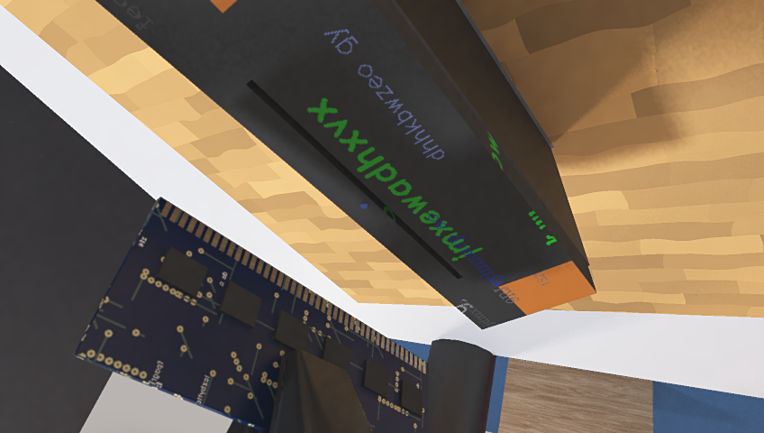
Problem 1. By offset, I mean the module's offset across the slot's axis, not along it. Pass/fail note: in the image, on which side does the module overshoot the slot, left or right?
Left
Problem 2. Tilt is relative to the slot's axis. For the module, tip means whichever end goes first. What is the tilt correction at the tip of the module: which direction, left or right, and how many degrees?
Left, 3°
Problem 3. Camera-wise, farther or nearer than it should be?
Farther
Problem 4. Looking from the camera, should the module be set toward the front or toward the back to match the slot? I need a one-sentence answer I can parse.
It should be set toward the front.
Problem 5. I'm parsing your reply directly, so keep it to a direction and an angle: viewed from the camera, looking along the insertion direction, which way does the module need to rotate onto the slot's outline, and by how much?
clockwise 5°
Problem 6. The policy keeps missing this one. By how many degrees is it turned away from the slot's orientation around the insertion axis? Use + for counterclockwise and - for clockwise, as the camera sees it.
5°
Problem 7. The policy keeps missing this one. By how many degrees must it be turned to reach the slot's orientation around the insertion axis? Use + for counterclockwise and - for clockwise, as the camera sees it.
-5°
